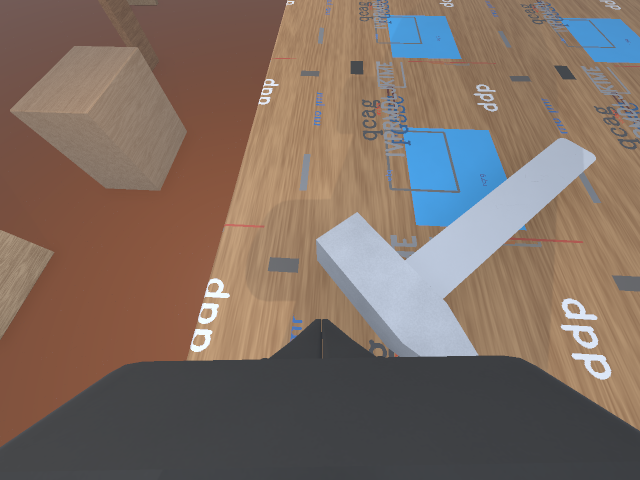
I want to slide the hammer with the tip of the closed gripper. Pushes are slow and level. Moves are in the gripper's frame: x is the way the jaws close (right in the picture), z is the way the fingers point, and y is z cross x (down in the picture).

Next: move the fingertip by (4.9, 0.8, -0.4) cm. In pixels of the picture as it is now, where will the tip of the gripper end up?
(408, 336)

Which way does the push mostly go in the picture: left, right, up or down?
right

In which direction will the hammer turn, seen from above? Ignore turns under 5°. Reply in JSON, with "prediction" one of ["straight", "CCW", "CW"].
{"prediction": "CCW"}

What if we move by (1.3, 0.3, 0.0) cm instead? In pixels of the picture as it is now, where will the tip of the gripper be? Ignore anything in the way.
(344, 326)

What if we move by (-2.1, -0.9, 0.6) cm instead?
(286, 304)
